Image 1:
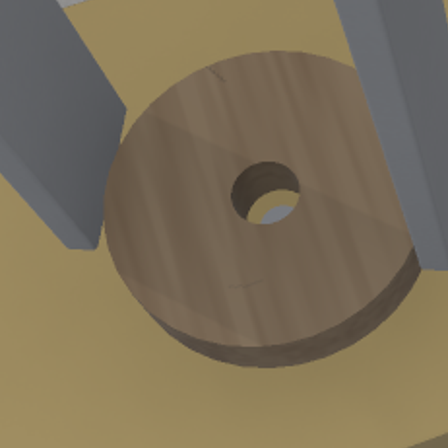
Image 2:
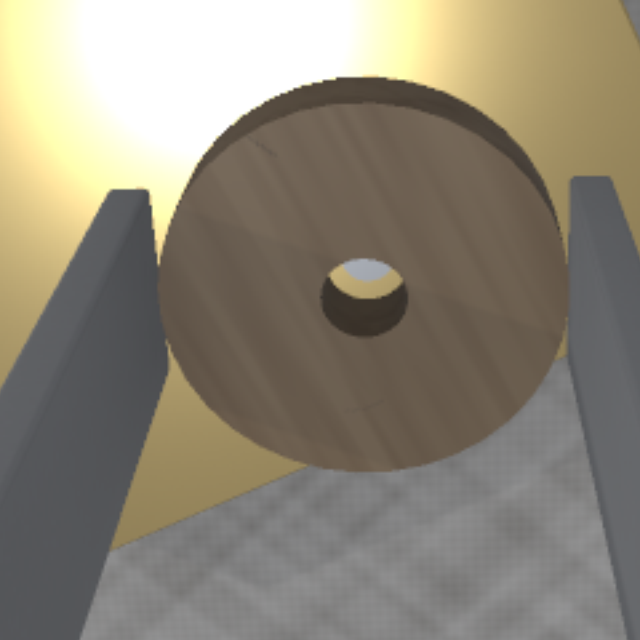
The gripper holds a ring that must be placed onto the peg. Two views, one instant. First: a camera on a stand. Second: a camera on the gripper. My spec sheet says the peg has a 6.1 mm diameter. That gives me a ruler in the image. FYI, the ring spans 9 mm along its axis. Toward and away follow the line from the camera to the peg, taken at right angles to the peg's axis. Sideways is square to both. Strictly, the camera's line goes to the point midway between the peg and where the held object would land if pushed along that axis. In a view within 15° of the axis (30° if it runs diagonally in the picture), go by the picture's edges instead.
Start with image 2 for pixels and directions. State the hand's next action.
It's lined up and straight, so push it straight on.
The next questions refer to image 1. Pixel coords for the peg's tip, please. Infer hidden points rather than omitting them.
[281, 225]
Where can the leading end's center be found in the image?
[279, 220]
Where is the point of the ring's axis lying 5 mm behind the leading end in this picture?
[272, 205]
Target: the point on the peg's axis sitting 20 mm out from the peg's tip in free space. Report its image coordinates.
[249, 163]
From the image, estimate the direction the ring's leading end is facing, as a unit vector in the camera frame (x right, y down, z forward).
[0.01, 0.38, 0.92]
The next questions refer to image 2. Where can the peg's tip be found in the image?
[367, 256]
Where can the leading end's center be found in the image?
[367, 261]
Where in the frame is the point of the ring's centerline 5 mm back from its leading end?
[365, 281]
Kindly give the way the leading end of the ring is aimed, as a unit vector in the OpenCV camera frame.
[-0.01, -0.39, 0.92]
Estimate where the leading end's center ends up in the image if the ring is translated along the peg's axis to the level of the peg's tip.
[367, 255]
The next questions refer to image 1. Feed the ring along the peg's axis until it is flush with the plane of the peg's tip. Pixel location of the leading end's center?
[282, 224]
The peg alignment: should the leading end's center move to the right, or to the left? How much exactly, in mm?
Left, 0.1 mm
